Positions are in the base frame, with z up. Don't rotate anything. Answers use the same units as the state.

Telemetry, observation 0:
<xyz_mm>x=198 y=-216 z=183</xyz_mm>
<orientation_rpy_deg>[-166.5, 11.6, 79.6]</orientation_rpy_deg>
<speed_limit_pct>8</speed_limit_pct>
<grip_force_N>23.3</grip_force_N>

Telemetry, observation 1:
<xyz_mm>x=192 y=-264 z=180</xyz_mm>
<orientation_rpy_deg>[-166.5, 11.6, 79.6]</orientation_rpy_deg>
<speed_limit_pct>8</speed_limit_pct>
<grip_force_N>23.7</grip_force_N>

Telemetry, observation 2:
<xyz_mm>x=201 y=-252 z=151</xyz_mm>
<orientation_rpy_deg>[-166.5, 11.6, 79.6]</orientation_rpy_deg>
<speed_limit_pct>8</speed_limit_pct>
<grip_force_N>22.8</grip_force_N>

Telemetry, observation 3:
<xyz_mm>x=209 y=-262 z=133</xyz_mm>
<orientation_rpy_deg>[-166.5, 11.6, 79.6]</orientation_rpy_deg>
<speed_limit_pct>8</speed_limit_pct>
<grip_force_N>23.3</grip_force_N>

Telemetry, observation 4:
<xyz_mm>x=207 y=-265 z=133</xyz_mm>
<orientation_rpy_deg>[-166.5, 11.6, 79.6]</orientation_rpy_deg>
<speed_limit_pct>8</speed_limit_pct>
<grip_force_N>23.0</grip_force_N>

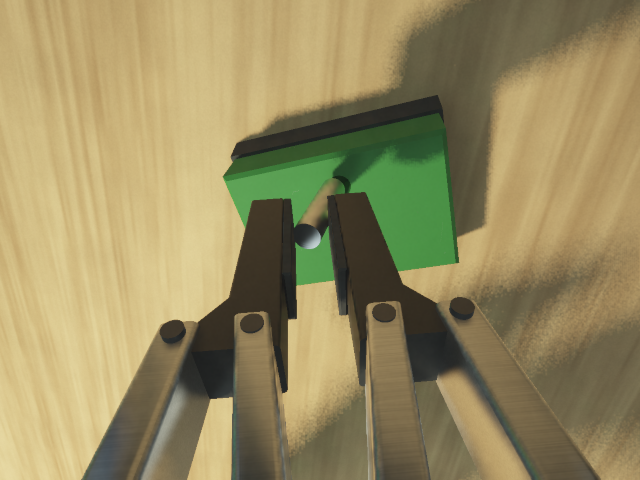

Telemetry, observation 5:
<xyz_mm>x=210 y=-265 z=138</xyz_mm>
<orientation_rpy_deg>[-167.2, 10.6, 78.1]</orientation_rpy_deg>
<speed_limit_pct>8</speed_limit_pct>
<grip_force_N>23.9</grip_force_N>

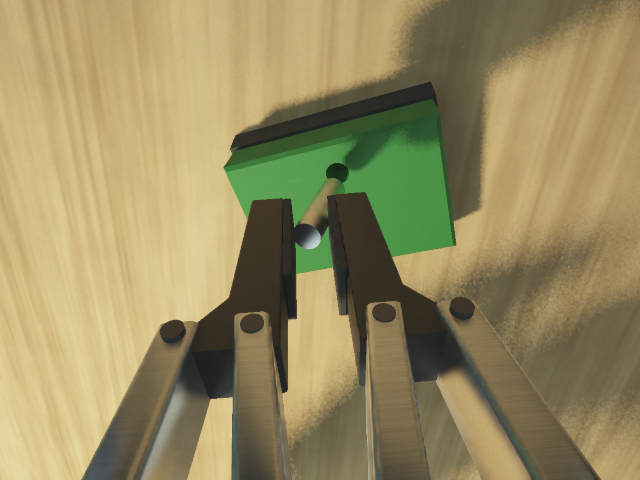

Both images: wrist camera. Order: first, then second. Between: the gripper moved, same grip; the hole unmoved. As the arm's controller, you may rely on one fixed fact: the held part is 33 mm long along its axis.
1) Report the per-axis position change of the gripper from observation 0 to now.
x=12 y=-49 z=-45
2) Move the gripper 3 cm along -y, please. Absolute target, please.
x=210 y=-295 z=138
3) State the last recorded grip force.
23.9 N
